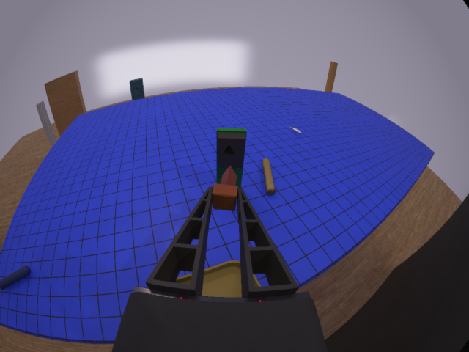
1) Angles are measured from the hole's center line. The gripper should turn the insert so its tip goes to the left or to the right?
So the tip goes to the left.
